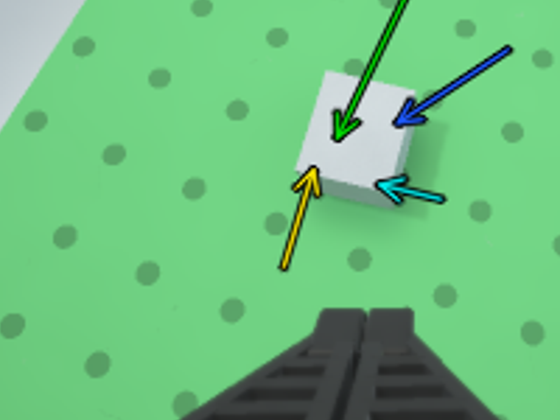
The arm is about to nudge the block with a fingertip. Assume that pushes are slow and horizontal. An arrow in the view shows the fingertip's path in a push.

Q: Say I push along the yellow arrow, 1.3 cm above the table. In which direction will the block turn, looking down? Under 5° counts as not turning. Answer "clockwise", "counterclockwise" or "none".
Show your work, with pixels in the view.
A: The push goes from (283, 267) to (313, 170).
In the view, it goes mostly up.
The center of mass is at (360, 141).
The push's line passes left of the center of mass.
Pushing up, left of the center of mass, turns it clockwise.
Answer: clockwise
